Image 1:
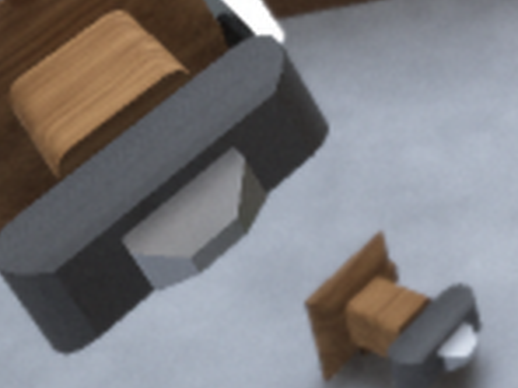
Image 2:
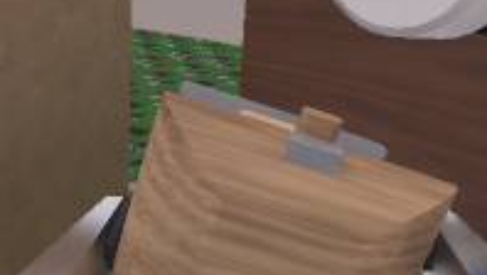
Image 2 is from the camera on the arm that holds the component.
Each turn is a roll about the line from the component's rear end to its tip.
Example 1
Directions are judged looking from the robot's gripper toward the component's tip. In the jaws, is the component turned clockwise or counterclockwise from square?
Clockwise
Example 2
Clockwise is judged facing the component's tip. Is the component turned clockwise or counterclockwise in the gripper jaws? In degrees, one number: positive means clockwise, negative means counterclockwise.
-19
